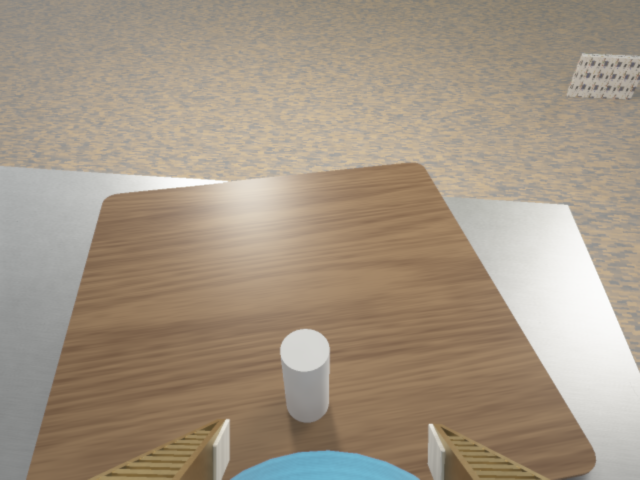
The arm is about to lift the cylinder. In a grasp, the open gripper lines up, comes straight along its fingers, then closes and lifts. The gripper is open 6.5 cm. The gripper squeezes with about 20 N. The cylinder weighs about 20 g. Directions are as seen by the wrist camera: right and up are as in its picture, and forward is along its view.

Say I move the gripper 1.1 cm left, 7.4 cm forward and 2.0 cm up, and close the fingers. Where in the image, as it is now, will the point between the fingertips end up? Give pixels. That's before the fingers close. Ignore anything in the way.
(302, 333)

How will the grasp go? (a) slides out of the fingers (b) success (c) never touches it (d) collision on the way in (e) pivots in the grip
b

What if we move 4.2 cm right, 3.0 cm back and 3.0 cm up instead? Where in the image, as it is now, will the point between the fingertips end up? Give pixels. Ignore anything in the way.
(490, 379)

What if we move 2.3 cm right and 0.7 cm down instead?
(398, 462)

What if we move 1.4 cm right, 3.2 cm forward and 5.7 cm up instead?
(361, 261)

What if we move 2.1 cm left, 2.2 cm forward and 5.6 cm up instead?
(271, 265)

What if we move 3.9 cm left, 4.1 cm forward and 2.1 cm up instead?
(233, 347)
